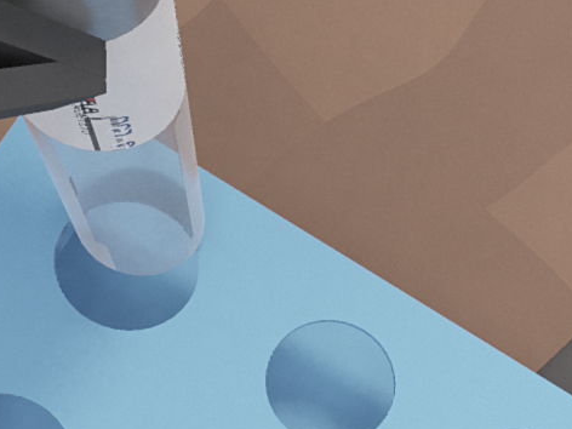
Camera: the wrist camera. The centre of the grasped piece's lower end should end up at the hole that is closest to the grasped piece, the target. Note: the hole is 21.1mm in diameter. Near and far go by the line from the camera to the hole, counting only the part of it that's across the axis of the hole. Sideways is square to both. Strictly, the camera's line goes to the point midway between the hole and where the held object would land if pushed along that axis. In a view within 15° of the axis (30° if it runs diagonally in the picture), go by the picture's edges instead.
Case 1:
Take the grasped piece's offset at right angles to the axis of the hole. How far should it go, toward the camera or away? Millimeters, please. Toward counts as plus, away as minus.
+5.5 mm

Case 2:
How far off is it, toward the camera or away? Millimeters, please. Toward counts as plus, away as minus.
-5.5 mm

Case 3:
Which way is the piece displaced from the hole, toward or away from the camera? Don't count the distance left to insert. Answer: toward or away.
away

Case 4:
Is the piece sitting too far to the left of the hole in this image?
No

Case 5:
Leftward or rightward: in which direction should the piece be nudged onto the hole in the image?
Leftward

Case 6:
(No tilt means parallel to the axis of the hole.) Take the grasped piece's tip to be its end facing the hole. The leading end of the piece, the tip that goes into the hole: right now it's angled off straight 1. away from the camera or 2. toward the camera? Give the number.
2

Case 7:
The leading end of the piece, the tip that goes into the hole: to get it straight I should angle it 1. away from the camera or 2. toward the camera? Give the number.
1

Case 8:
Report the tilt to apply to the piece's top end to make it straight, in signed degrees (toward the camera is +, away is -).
+5.4°
